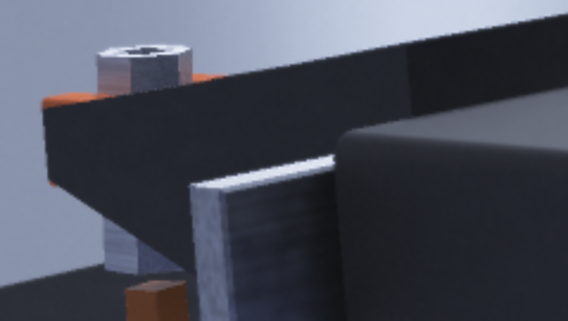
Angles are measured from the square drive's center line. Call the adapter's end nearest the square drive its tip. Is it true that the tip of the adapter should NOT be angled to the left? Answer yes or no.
yes
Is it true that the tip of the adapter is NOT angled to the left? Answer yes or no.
no
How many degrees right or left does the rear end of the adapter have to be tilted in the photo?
3° left.
